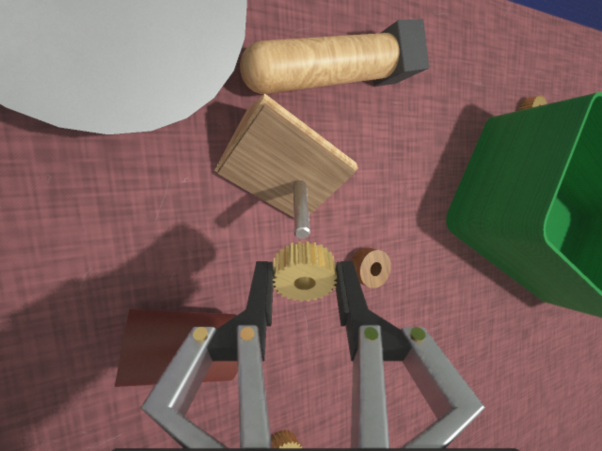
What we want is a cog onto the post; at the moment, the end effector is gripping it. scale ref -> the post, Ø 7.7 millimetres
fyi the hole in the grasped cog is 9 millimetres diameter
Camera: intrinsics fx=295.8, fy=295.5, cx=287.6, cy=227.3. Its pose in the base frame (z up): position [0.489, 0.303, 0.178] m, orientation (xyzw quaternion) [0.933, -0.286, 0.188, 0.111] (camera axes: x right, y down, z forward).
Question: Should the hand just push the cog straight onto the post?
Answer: Yes. It's lined up and straight, so guide it straight on.

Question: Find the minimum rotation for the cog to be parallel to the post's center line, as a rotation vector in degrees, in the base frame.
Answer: [0, 0, 0]

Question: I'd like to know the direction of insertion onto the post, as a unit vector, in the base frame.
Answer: [0.60, 0.33, -0.73]

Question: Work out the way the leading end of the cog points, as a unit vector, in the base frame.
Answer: [0.60, 0.33, -0.73]
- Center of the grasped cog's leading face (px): (303, 262)
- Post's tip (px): (302, 234)
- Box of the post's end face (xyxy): [295, 229, 308, 238]
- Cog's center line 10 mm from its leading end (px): (304, 281)
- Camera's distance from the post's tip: 14.1 cm
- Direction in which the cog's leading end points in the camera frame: [0.00, -0.68, 0.73]
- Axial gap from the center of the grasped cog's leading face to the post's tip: 17.4 mm
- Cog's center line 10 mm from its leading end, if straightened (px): (304, 281)
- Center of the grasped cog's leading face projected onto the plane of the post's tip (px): (302, 234)
